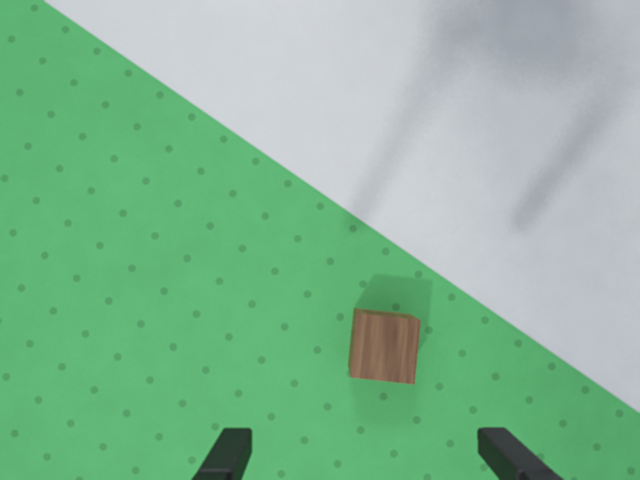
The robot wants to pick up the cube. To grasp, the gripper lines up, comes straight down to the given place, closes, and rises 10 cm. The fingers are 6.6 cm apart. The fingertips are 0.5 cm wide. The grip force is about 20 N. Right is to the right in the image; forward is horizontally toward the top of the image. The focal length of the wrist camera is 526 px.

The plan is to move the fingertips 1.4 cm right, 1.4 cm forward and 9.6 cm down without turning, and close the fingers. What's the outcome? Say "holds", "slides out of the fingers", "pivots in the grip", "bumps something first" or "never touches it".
holds

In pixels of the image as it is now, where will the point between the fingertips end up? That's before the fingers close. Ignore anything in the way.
(379, 344)

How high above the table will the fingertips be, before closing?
2.0 cm
